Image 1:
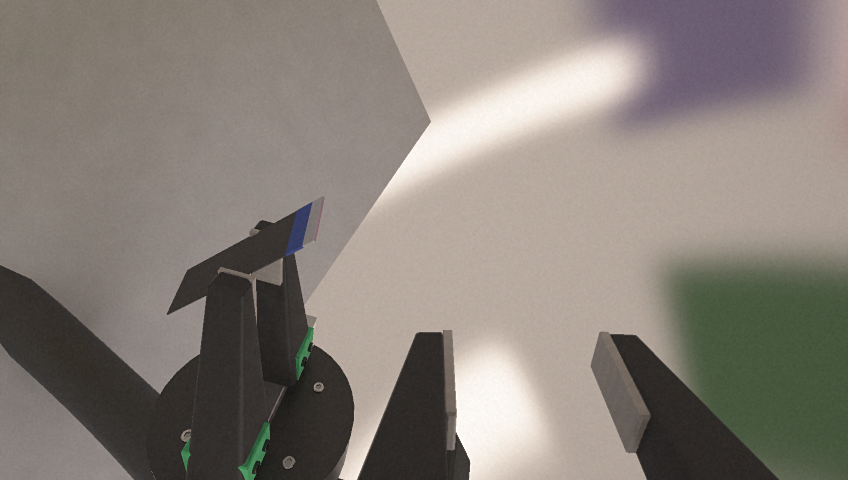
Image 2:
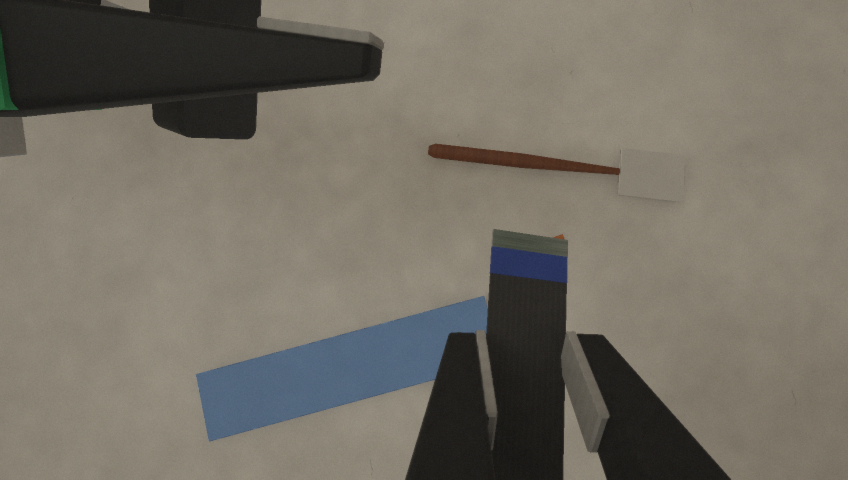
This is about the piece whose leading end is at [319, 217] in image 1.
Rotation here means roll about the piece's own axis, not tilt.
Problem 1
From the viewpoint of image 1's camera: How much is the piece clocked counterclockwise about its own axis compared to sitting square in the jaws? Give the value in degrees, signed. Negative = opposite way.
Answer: 12
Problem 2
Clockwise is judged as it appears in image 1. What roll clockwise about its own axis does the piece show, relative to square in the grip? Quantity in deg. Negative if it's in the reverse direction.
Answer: -12
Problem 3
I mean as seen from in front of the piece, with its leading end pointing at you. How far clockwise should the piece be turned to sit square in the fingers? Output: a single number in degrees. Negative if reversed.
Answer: 12
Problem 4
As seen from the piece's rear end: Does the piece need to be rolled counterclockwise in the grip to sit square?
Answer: Yes
